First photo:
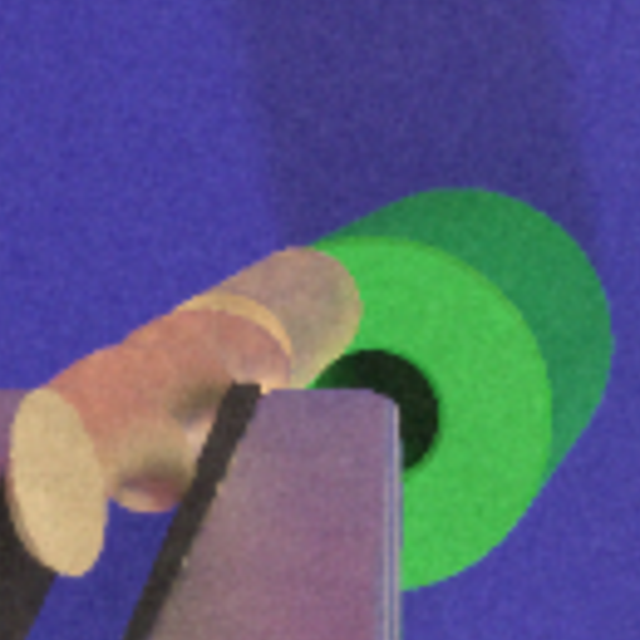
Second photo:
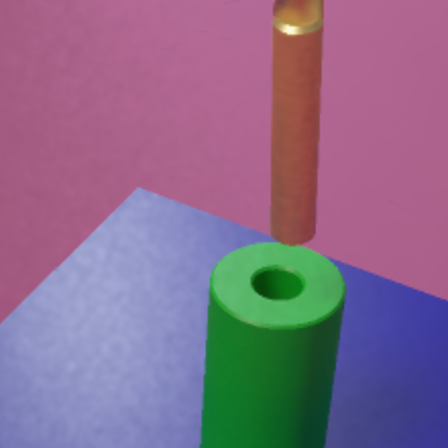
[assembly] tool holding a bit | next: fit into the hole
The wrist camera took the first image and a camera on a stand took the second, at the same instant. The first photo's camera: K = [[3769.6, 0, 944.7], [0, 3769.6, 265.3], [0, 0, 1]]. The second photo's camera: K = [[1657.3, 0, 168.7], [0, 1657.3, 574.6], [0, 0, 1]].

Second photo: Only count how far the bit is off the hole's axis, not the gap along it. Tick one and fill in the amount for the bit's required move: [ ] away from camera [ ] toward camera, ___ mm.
Away from camera, 7.5 mm
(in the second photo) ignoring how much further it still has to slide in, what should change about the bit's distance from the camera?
make it farther
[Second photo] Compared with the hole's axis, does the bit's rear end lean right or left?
left
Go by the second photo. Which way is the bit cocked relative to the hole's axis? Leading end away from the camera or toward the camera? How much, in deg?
away, 1 deg
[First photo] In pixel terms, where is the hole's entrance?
(371, 416)
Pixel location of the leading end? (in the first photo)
(301, 307)
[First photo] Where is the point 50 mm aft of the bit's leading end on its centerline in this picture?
(162, 407)
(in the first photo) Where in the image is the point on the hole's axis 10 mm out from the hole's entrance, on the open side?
(342, 440)
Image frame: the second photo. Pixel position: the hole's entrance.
(278, 282)
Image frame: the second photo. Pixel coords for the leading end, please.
(292, 234)
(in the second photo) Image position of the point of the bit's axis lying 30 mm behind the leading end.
(297, 37)
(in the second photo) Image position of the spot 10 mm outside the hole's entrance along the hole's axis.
(283, 226)
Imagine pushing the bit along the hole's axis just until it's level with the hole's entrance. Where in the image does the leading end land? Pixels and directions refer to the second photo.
(284, 316)
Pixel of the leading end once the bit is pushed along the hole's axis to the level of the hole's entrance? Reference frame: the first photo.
(345, 281)
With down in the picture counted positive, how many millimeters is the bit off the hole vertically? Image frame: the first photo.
-7.5 mm
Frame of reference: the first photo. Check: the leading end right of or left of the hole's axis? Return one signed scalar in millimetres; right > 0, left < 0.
-1.3
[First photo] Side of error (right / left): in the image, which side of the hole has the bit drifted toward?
Left
